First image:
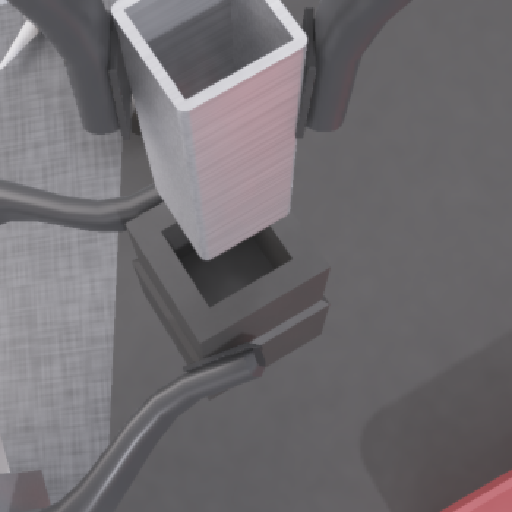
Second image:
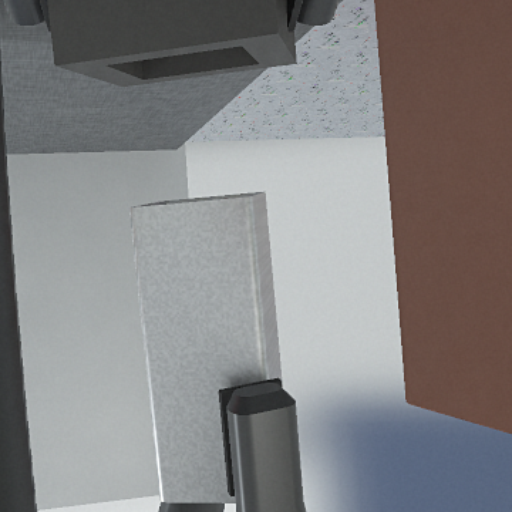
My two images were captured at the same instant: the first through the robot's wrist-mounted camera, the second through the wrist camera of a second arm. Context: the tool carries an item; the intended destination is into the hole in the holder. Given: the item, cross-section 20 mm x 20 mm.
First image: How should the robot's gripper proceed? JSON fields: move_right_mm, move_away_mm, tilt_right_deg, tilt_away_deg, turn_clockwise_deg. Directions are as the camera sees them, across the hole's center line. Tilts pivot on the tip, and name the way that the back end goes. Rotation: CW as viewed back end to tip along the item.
{"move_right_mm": 0.1, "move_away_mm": 0.0, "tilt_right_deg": 0, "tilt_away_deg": 0, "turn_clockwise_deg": 0}
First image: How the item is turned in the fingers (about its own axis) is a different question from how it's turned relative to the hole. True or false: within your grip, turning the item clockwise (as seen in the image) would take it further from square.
False
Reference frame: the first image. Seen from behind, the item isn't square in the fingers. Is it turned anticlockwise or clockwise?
anticlockwise
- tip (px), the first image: (221, 197)
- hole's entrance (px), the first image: (226, 245)
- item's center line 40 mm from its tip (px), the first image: (211, 66)
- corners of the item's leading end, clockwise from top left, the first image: (152, 183), (238, 134), (292, 211), (204, 263)
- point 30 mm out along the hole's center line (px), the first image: (220, 178)
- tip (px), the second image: (200, 199)
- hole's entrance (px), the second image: (187, 64)
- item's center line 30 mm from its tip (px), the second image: (217, 372)
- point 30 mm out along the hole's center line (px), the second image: (204, 243)
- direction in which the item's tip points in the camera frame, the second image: [-0.10, -0.99, -0.09]
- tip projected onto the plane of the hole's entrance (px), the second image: (187, 64)
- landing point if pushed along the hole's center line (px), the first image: (225, 245)
